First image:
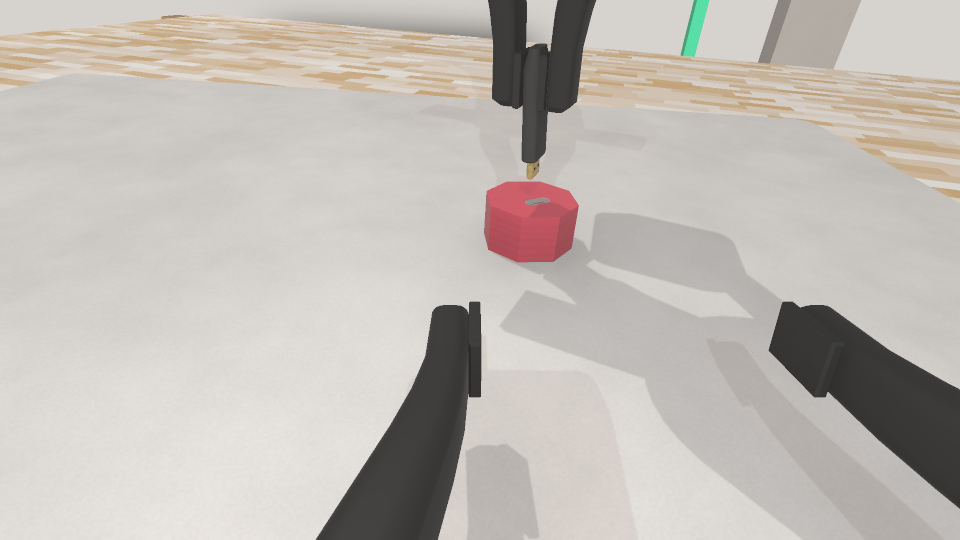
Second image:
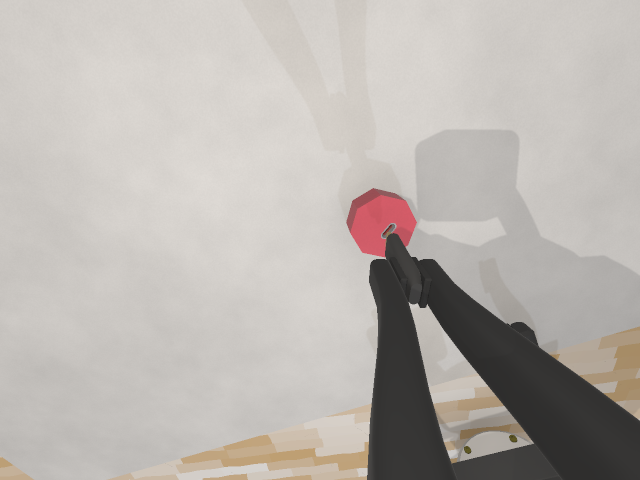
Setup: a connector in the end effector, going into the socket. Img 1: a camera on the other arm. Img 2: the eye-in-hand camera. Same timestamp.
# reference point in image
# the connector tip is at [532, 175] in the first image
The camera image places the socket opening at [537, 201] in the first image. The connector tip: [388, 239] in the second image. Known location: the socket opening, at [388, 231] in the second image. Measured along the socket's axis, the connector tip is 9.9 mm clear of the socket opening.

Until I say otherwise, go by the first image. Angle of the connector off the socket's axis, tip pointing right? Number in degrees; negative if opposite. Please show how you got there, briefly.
Tip at [532, 175]
30 mm back along its center line: [536, 88]
If it were straight, that would be at [542, 87]
The difference has a component of 6.0 px left
At about 3.1 px/mm, that's 6.0 / 3.1 = 1.9 mm
Its tail end leans asin(1.9 / 30) = 4° that way, so its tip points right
Answer: +4
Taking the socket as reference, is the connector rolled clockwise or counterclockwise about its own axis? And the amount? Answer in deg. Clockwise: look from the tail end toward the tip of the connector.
36 degrees counterclockwise
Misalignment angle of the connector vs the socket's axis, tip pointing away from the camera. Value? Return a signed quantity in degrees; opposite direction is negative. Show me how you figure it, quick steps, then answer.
Tip at [532, 175]
30 mm back along its center line: [536, 88]
If it were straight, that would be at [542, 87]
The difference has a component of 1.2 px toward the camera
At about 0.67 px/mm, that's 1.2 / 0.67 = 1.8 mm
Its tail end leans asin(1.8 / 30) = 3° that way, so its tip points away from the camera
Answer: +3
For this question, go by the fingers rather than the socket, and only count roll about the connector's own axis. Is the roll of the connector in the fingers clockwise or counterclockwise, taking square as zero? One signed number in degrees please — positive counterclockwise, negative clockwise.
0
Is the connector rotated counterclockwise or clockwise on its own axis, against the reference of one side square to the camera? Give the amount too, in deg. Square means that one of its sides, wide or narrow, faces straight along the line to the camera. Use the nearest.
19 degrees clockwise
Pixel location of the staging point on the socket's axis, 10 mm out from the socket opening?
[540, 175]
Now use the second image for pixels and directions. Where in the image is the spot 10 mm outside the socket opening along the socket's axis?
[394, 238]
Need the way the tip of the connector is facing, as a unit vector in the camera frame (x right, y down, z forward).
[0.02, -0.44, 0.90]
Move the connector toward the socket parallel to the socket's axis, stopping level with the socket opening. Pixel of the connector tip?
[383, 232]
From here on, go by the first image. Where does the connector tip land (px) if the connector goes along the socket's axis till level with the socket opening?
[529, 200]
